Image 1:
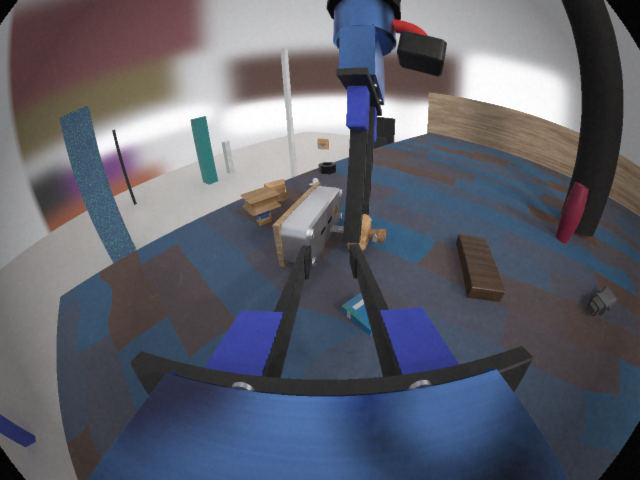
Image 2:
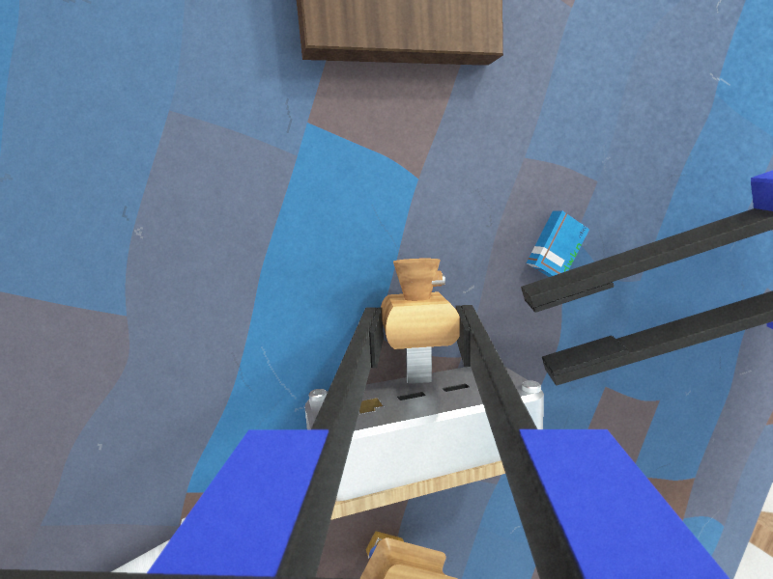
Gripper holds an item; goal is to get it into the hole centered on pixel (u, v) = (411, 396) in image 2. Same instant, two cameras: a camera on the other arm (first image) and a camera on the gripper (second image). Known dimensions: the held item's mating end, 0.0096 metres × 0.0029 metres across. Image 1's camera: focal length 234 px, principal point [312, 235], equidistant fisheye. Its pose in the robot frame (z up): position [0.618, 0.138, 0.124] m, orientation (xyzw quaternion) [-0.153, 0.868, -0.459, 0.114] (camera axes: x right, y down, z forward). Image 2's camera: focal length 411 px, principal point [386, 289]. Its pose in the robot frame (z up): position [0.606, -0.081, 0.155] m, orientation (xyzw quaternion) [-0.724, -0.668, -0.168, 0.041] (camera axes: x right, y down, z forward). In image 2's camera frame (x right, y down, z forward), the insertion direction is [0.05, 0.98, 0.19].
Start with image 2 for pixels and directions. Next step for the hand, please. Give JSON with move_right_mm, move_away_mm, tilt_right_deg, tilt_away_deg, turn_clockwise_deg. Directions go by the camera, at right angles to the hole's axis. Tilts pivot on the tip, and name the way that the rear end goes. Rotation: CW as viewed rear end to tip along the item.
{"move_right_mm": -3.2, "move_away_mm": -6.3, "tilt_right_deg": -1, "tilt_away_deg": 1, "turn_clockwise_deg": -12}

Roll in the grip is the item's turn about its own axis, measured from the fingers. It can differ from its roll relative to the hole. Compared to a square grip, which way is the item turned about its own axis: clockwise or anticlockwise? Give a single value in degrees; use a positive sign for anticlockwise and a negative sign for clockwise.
+9

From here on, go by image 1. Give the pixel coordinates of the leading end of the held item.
[331, 228]

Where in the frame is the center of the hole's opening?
[330, 219]

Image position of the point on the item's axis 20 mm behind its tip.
[353, 231]

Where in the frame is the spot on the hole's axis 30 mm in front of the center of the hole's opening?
[363, 225]

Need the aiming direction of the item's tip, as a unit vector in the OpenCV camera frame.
[-0.92, -0.15, 0.36]

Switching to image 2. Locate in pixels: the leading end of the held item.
[419, 381]

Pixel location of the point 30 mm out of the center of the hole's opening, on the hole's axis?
[408, 318]

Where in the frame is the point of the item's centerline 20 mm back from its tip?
[418, 332]

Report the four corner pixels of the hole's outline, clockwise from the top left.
[397, 396], [422, 392], [425, 395], [400, 400]

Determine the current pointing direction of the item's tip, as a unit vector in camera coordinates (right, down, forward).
[0.04, 0.98, 0.21]

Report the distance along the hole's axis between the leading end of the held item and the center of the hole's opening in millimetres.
2.9 mm

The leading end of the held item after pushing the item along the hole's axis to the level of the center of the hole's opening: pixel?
[419, 388]

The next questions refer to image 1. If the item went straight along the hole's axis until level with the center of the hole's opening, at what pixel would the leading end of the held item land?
[328, 227]
